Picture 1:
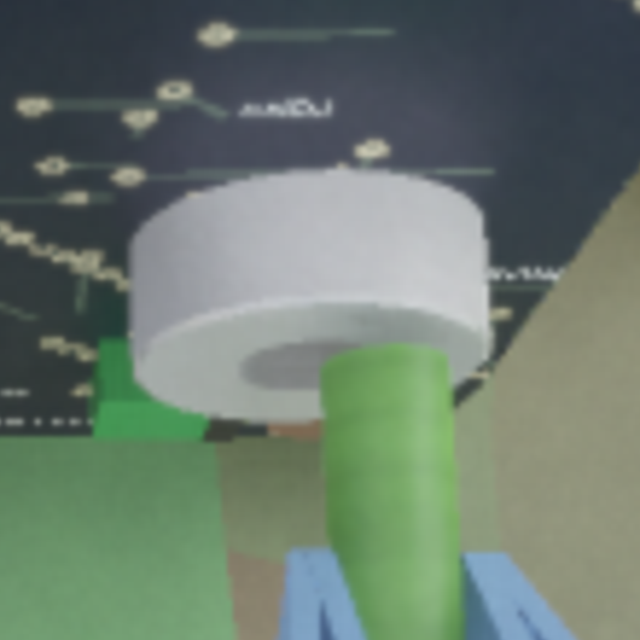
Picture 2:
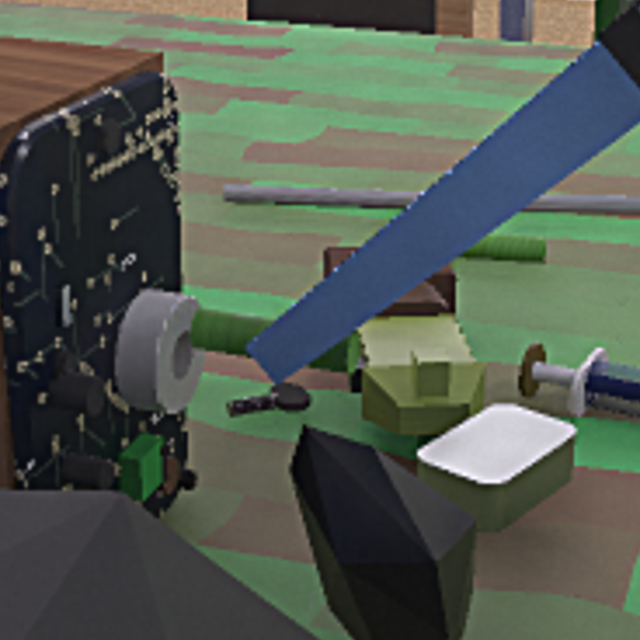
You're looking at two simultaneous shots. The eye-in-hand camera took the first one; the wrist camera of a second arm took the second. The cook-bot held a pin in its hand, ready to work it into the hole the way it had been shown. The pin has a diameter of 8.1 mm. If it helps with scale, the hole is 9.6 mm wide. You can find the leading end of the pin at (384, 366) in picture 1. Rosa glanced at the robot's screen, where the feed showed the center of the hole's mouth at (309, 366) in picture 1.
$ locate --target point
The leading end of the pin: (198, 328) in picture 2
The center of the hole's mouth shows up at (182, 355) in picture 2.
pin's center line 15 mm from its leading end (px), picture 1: (395, 594)
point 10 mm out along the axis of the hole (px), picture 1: (315, 511)
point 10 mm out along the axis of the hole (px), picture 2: (230, 363)
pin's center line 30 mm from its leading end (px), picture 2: (346, 351)
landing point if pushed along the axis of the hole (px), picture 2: (190, 326)
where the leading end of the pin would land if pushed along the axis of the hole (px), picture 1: (382, 341)
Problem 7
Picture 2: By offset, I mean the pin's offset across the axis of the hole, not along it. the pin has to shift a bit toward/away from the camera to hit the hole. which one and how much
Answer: toward, 2 mm
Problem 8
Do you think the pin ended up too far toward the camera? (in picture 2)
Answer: No
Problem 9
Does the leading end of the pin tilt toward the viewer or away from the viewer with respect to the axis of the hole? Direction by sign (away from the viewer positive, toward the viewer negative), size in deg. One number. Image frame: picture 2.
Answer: 0
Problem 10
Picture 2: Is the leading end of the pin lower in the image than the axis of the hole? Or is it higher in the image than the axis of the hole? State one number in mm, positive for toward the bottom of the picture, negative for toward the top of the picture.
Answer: -6
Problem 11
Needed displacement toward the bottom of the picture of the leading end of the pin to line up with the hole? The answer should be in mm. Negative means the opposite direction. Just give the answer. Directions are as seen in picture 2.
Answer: 6
